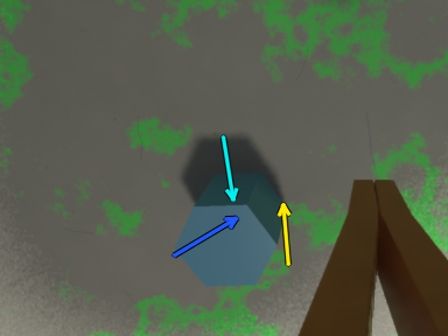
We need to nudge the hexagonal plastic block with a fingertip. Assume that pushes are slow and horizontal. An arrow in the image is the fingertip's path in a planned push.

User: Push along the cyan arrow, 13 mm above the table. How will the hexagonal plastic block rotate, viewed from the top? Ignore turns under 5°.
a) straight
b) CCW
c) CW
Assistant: a

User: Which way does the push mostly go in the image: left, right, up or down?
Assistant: down

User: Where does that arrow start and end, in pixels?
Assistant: From (223, 137) to (233, 199)
